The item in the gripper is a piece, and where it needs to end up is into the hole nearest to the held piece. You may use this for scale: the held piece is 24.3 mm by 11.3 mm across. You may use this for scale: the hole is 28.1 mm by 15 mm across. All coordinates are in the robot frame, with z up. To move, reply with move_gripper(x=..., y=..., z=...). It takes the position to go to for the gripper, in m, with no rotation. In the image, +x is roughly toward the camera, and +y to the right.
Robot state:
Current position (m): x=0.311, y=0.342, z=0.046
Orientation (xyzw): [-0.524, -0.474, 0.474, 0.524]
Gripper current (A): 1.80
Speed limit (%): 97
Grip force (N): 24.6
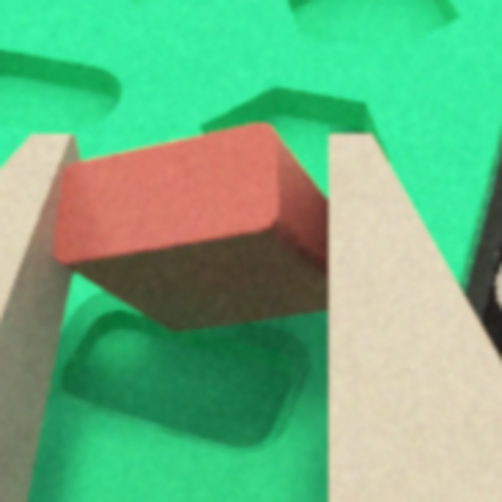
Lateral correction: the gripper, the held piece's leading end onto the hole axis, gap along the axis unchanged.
move_gripper(x=0.317, y=0.331, z=0.046)
